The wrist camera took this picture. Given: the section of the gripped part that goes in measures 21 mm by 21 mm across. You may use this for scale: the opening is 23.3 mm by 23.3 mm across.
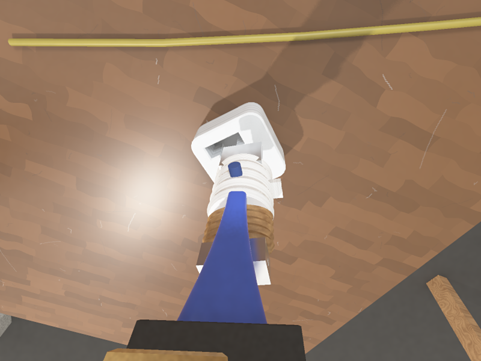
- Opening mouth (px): [230, 156]
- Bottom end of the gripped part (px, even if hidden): [246, 160]
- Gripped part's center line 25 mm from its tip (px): [243, 186]
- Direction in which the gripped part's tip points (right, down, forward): [0.07, -0.57, 0.82]
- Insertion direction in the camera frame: [0.06, -0.56, 0.83]
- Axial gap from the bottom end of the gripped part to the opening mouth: 12 mm
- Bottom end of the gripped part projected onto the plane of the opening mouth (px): [246, 150]

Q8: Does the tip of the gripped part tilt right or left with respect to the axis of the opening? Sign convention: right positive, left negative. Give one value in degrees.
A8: 1

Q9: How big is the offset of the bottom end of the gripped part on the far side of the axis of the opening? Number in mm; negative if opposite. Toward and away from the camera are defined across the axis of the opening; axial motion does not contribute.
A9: -5

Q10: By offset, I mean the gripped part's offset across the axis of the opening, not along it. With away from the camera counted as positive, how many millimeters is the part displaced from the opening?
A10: -5 mm

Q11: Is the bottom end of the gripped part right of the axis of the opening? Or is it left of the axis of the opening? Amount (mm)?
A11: Right, 9 mm

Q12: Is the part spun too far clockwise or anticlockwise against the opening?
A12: clockwise

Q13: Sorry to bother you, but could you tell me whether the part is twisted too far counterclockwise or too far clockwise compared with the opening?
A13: Clockwise
